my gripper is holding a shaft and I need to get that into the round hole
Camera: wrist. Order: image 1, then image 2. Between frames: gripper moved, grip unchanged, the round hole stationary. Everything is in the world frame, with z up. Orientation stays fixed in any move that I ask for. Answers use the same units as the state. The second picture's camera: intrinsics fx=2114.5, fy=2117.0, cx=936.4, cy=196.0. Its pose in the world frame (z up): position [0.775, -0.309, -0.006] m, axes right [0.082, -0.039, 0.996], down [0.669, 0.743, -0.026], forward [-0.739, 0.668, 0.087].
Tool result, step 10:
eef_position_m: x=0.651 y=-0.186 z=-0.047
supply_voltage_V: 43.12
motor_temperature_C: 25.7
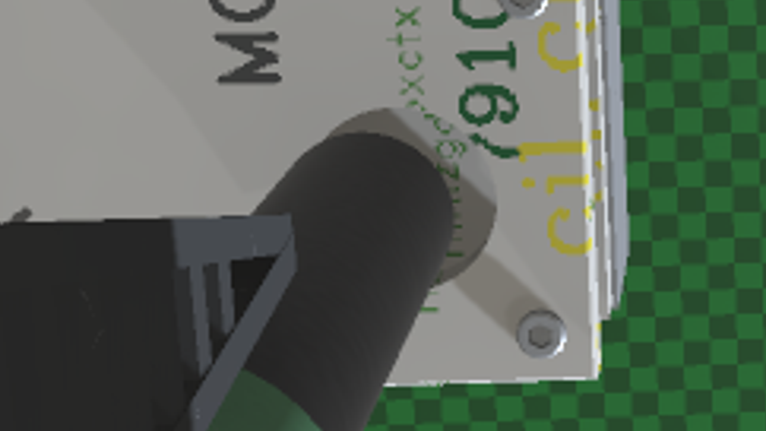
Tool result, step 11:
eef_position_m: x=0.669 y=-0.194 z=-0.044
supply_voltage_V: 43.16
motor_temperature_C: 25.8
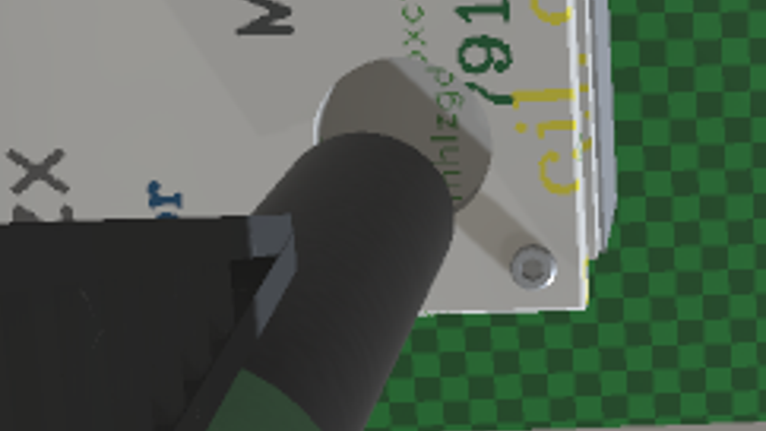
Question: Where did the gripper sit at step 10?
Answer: x=0.651 y=-0.186 z=-0.047
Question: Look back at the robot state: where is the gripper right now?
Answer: x=0.669 y=-0.194 z=-0.044
